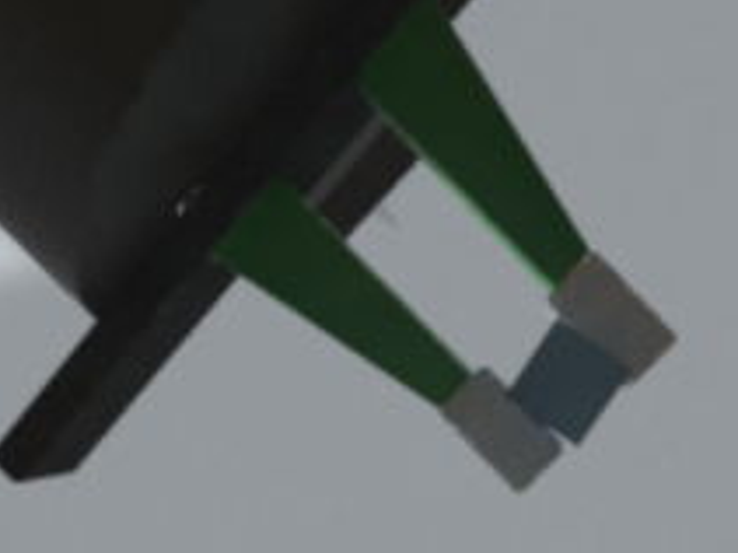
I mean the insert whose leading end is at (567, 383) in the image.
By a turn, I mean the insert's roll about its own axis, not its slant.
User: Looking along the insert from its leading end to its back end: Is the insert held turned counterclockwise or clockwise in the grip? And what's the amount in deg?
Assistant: Counterclockwise, 11.0°
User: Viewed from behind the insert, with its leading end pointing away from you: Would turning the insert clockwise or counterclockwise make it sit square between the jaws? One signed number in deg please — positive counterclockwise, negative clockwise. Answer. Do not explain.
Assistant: 11.0
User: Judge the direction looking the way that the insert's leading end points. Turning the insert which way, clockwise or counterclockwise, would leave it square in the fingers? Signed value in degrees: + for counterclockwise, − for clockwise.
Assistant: 11.0
